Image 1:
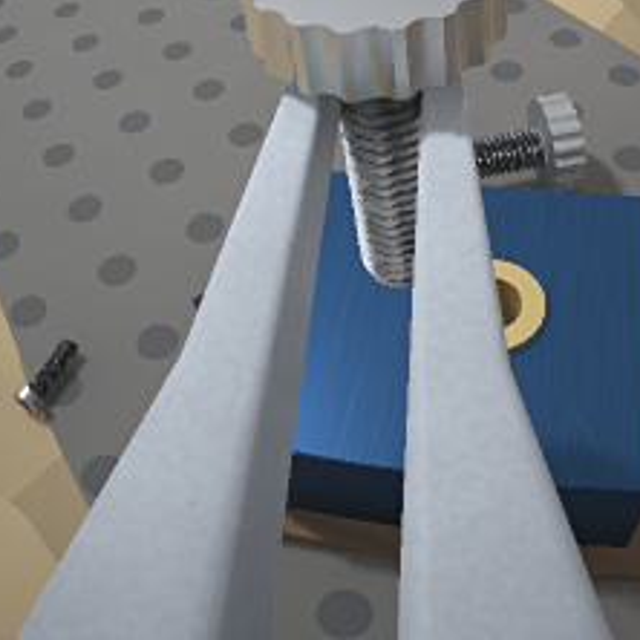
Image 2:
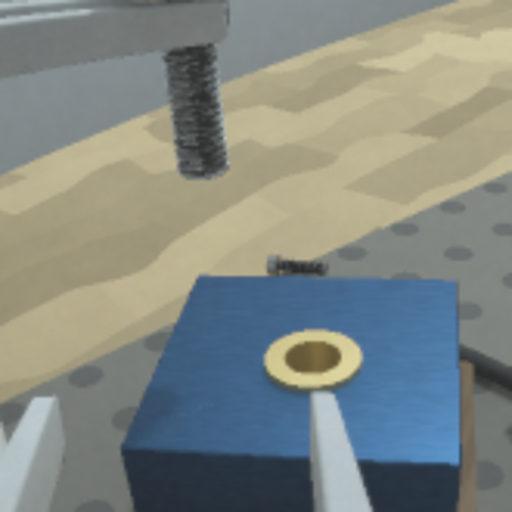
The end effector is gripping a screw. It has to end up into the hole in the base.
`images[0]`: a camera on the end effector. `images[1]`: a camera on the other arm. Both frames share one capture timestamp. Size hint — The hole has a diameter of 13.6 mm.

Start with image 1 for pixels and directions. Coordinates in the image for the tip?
(404, 256)
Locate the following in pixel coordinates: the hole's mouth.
(487, 303)
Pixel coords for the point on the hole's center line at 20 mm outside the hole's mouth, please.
(489, 240)
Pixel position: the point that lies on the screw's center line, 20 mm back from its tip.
(393, 159)
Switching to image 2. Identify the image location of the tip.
(203, 171)
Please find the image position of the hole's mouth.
(313, 357)
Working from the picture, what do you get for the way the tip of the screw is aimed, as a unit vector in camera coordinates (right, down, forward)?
[0.10, 0.83, 0.55]
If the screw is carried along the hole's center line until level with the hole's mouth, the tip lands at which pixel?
(223, 331)
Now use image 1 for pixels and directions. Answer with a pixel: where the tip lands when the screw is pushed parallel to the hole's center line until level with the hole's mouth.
(418, 399)
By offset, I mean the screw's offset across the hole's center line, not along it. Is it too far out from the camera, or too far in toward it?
Too far in toward the camera, 21.5 mm.
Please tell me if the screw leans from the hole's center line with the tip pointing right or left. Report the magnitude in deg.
0.6° right
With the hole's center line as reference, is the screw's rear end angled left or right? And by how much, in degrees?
0.6° left
